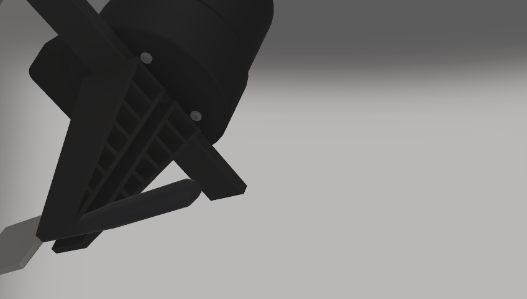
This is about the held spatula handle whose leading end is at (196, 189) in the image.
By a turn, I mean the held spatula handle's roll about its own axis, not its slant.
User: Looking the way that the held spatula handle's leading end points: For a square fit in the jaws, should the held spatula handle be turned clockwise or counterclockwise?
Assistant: Clockwise

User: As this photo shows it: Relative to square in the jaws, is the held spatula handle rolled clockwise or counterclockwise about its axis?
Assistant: Clockwise

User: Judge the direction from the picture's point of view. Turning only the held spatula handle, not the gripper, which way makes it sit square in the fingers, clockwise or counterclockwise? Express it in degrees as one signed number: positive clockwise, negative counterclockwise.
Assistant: -7
